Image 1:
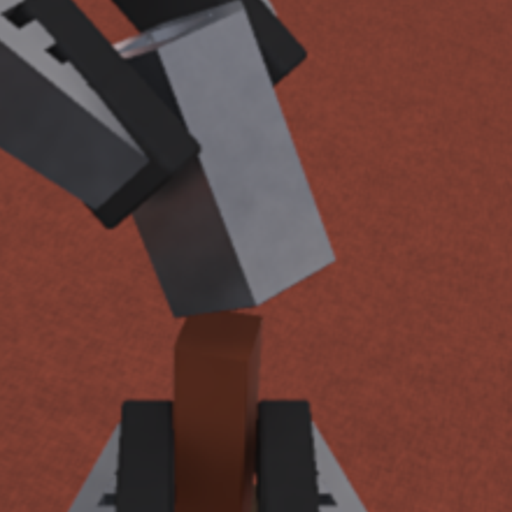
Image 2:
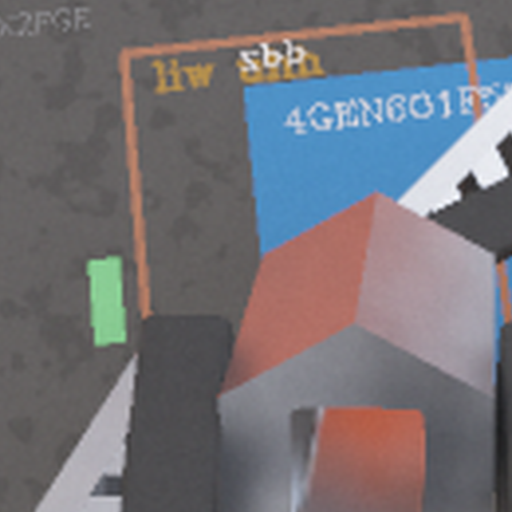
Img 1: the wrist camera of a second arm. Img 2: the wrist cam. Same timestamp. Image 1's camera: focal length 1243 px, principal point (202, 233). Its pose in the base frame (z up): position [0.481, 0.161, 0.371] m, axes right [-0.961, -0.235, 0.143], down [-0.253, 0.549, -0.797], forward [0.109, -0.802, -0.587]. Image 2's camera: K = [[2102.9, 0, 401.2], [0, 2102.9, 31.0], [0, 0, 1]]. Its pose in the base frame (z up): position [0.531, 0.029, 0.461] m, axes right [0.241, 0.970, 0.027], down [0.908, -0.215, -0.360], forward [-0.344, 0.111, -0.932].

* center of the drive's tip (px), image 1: (218, 332)
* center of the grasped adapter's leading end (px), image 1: (252, 275)
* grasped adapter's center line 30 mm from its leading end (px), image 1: (163, 44)
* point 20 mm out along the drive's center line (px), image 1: (223, 196)
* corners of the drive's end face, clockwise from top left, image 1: (191, 304), (263, 316), (248, 361), (172, 349)
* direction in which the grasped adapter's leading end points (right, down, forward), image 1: [0.35, 0.90, 0.26]
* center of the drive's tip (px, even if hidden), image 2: (396, 363)
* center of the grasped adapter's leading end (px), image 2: (379, 316)
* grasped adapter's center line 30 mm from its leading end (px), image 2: (358, 464)
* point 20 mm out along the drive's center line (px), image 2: (403, 345)
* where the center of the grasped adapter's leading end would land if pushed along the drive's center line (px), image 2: (377, 325)
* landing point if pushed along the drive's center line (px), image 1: (249, 333)

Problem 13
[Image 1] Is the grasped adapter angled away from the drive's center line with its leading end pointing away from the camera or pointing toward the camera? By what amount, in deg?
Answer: toward, 16°

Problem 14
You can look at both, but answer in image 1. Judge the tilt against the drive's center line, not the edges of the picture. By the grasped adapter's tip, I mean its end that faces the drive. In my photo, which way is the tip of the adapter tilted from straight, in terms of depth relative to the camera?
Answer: Toward the camera

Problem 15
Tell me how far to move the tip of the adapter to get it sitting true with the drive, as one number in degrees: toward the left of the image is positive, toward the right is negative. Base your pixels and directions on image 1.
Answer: 22°

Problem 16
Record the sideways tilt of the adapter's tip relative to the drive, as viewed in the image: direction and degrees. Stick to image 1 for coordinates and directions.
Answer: Right, 22°

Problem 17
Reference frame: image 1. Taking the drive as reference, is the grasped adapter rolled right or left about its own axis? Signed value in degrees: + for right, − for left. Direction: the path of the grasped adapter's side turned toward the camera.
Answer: -13

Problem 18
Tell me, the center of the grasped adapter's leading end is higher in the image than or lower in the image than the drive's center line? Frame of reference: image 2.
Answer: higher

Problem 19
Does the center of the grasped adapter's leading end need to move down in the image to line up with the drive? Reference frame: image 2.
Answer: yes
